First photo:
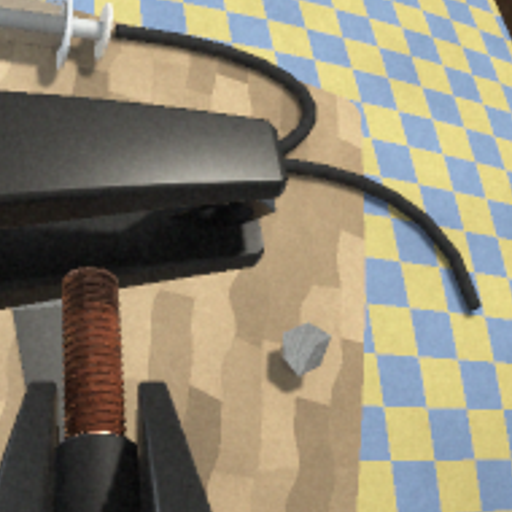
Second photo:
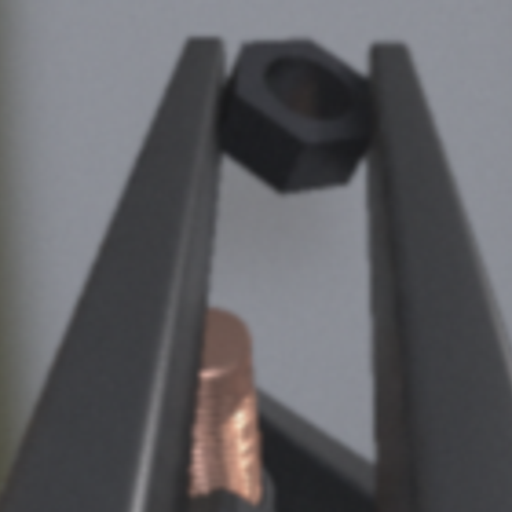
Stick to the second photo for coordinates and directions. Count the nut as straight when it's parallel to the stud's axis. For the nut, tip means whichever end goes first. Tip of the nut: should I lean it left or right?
Right.

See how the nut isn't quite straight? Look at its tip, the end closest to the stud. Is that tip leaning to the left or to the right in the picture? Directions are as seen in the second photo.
Left

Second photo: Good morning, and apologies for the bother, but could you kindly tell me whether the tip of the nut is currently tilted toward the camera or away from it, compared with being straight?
Away

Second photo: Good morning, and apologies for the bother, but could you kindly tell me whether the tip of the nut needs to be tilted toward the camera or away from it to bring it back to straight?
Toward

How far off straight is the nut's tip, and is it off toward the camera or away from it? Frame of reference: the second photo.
5°, away from the camera

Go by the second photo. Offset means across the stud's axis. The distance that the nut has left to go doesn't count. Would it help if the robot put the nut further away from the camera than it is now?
No

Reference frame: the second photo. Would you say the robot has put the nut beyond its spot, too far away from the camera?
Yes

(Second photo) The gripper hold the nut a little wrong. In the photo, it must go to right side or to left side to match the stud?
Left side
